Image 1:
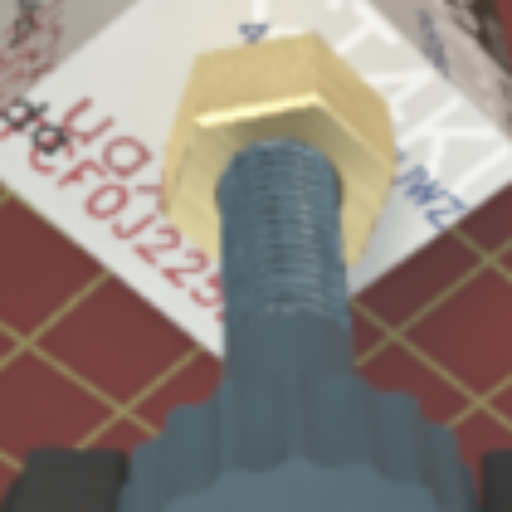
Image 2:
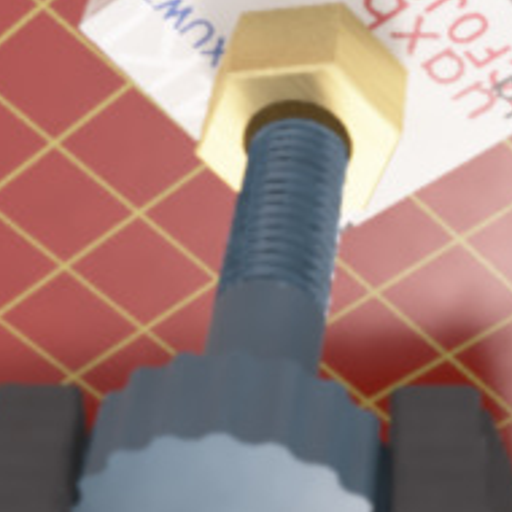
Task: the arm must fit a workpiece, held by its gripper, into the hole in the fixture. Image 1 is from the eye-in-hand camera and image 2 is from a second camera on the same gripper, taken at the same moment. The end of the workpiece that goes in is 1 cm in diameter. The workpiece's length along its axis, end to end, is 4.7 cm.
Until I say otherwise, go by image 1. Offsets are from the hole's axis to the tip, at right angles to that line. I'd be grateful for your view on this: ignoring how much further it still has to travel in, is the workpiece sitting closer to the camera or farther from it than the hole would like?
closer
